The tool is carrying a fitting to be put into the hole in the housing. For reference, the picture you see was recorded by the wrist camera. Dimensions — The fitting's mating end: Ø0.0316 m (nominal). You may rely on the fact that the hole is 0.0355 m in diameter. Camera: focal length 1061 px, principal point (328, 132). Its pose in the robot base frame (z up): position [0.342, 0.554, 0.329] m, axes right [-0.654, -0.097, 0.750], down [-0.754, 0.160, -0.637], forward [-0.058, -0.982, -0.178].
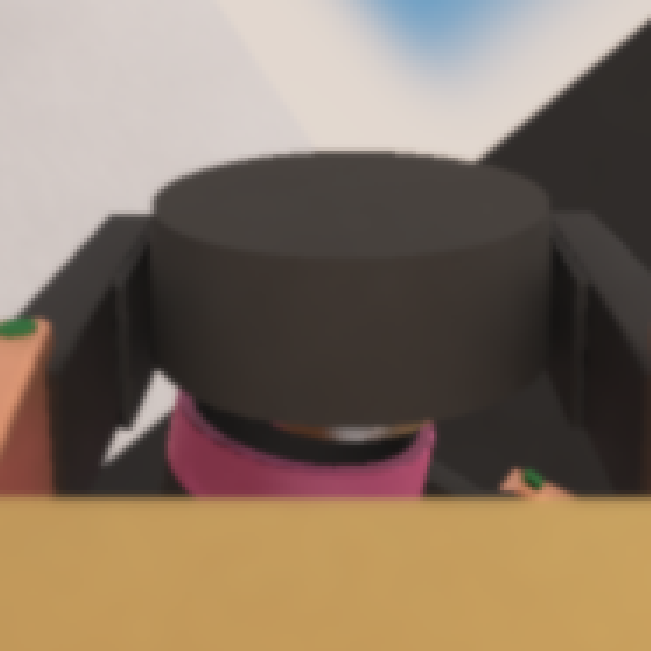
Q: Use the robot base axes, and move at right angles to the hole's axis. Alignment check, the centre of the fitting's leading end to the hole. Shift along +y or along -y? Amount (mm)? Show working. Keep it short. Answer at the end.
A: Move right ≈ -6.4 mm, along [-0.78, -0.02, 0.63]
Move to the far side ≈ 13.0 mm, along [0.03, -1.00, 0.00]
y: -6.4 × -0.02 + 13.0 × -1.0 = -12.9 mm
So: -y, 12.9 mm

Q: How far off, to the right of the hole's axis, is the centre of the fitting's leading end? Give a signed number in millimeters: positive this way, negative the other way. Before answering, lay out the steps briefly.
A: Leading end at (351, 390), hole at (306, 405)
Gap along the axis ≈ 9.9 mm
Pushed straight in, it lands at (339, 451)
Its miss has a component of 40.8 px right
Scale that way ≈ 6.41 px/mm
Offset = 40.8 / 6.41 = 6.4 mm
So: 6.4

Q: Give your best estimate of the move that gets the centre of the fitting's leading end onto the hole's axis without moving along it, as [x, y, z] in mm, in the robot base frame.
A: [5.3, -12.9, -4.0]

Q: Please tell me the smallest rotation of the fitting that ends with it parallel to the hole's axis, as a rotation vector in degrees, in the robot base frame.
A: [2, -10, -1]

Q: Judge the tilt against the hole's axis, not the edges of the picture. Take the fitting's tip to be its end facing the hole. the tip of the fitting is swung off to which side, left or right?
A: right

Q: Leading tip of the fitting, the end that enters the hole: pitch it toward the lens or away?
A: Toward the lens

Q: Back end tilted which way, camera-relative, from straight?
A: Toward the camera.

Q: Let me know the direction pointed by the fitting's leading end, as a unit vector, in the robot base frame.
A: [-0.76, -0.05, -0.65]

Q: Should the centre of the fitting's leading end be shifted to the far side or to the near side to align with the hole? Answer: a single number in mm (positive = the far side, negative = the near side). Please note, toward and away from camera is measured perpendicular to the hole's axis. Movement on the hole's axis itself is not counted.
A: 13.0

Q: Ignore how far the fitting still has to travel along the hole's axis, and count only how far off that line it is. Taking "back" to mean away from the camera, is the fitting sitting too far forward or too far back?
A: too far forward
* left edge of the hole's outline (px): (199, 384)
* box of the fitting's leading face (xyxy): [250, 349, 451, 440]
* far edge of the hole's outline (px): (316, 362)
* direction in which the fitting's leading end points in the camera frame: [0.01, 0.98, 0.21]
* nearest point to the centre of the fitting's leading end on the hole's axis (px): (316, 349)
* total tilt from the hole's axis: 11°
